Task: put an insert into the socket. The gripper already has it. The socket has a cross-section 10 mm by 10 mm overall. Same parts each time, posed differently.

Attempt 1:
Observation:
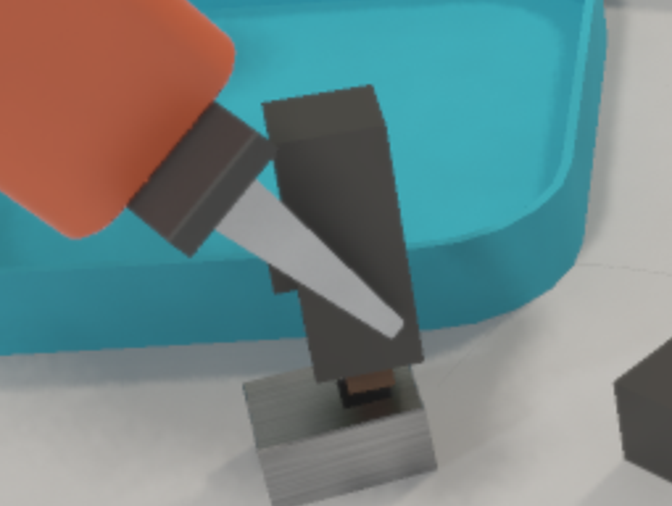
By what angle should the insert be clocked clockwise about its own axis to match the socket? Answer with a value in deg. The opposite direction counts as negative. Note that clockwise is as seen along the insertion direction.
-2

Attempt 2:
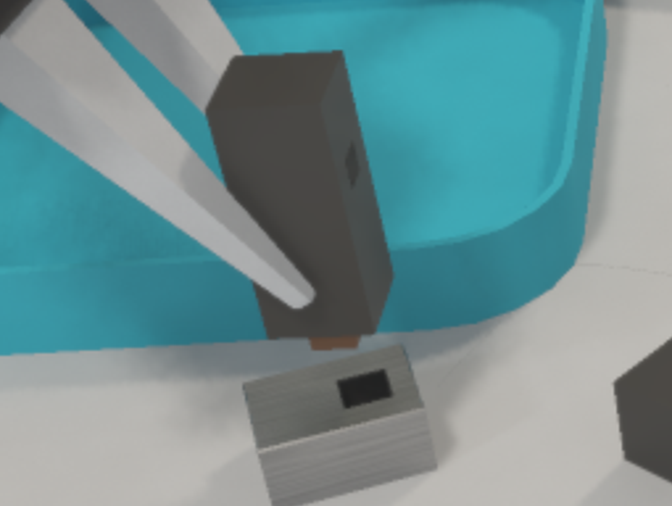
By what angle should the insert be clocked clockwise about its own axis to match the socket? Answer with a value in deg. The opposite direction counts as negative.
-21
